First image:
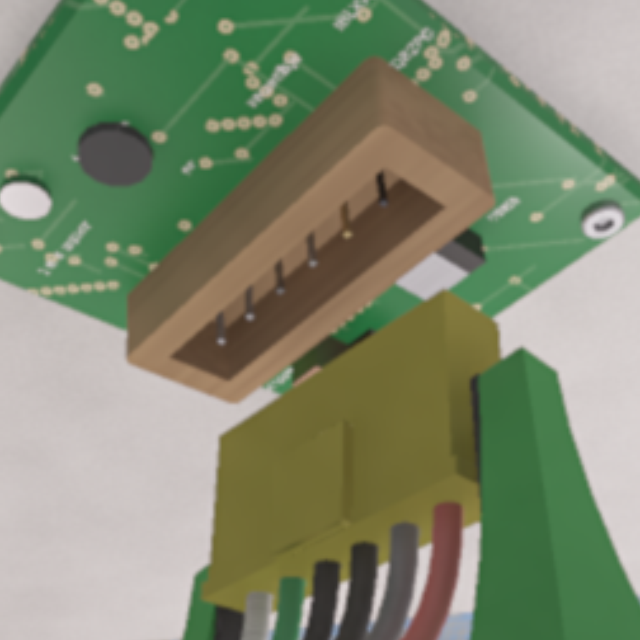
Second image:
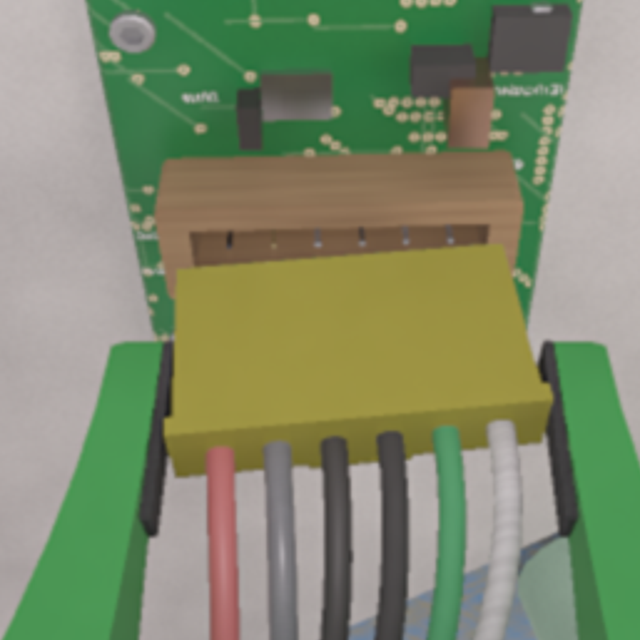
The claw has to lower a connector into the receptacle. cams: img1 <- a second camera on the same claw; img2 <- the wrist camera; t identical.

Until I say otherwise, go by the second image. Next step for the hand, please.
Tilt the connector's rear end 3.9° left and 3.9° towards the camera, pivoting on its leading end. Move the connector 0.66 cm away from the camera. Then push it straight in.

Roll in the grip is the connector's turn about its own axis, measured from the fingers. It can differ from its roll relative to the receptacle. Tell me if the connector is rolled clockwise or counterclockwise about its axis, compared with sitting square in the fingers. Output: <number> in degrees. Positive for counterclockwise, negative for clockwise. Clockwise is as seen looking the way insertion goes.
-0.3
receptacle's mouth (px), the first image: (297, 287)
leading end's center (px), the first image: (347, 382)
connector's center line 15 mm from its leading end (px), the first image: (346, 496)
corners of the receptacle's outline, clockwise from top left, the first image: (168, 357), (385, 166), (446, 206), (228, 381)
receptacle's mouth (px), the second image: (340, 251)
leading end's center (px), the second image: (341, 276)
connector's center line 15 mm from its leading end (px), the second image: (354, 381)
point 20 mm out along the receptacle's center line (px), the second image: (344, 372)
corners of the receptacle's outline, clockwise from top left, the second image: (188, 231), (490, 223), (484, 271), (195, 279)
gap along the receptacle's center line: 1.06 cm
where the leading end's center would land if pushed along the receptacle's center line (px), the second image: (339, 216)
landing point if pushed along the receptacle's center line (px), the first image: (339, 309)
